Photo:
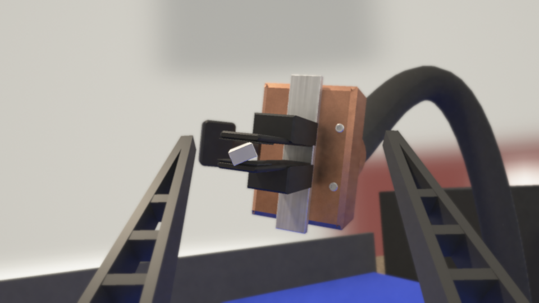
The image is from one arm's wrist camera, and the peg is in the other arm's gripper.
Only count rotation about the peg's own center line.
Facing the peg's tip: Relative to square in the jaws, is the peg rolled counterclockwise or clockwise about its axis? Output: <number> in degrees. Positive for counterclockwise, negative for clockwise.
28

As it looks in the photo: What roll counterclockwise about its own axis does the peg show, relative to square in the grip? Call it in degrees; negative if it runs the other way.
28

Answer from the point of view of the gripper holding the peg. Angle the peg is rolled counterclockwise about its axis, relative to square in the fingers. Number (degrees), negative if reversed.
-28

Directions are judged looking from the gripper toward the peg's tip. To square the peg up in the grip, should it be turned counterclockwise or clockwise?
Counterclockwise
